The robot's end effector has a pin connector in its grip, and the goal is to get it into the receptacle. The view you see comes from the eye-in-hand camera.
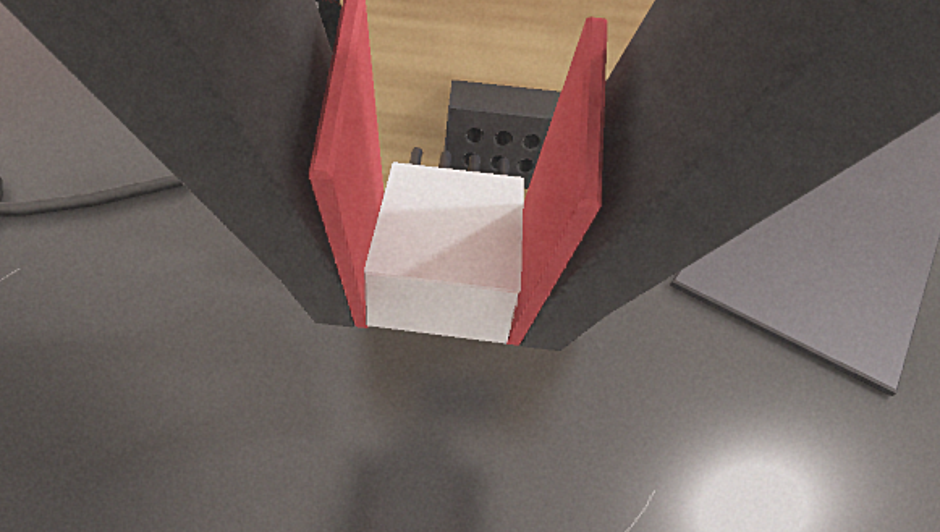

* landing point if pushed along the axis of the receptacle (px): (460, 151)
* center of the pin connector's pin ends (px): (458, 170)
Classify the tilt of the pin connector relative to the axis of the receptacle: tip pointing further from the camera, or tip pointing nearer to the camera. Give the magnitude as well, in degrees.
further, 3 degrees
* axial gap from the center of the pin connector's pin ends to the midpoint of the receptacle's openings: 5.3 mm
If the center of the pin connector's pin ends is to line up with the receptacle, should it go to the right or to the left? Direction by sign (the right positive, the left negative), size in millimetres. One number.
9.8
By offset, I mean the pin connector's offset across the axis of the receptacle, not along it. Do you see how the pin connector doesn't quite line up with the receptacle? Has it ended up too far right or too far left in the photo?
It's ended up too far left.
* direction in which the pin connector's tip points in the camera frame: [0.13, -0.79, 0.60]
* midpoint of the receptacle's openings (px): (514, 153)
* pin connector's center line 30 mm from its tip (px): (441, 289)
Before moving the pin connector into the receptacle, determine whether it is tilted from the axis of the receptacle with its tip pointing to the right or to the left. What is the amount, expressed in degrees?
right, 1 degree
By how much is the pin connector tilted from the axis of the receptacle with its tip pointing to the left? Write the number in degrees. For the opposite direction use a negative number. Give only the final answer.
-1
